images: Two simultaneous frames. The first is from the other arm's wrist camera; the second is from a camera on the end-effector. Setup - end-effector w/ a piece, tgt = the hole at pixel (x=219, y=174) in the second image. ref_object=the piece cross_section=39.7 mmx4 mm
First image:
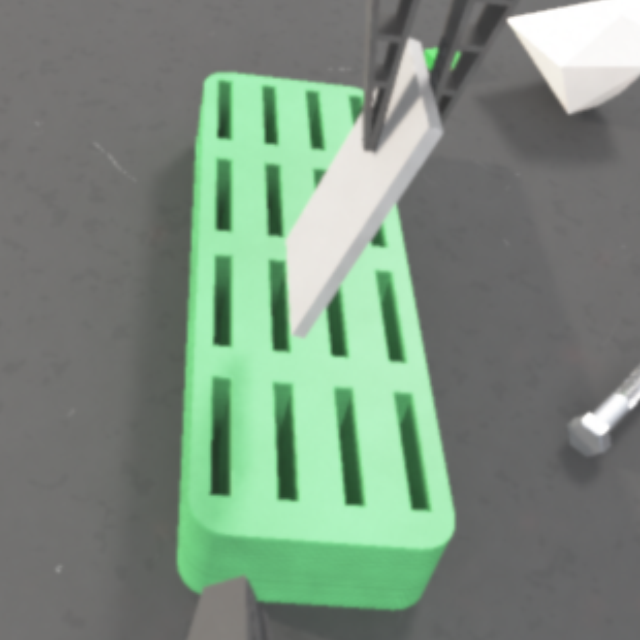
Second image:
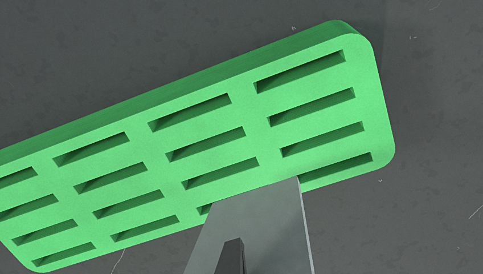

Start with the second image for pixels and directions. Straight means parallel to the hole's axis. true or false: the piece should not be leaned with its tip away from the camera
true
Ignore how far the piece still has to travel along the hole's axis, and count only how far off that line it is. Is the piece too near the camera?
Yes
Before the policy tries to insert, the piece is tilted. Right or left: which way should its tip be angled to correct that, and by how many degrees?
Left, 5 degrees
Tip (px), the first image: [294, 287]
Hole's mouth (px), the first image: [279, 303]
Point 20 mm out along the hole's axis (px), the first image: [290, 257]
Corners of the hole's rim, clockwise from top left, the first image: [268, 259], [285, 261], [291, 352], [272, 350]
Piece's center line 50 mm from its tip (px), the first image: [375, 159]
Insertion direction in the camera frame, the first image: [-0.14, 0.73, 0.67]
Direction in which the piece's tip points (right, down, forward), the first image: [-0.39, 0.67, 0.63]
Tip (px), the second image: [255, 193]
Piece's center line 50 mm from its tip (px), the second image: [246, 255]
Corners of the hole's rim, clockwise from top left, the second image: [180, 182], [255, 156], [259, 165], [185, 190]
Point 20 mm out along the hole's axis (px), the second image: [217, 198]
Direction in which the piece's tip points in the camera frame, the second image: [0.09, -0.24, 0.97]
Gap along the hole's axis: 25.1 mm
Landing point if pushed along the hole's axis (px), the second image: [254, 163]
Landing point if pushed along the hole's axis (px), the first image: [280, 346]
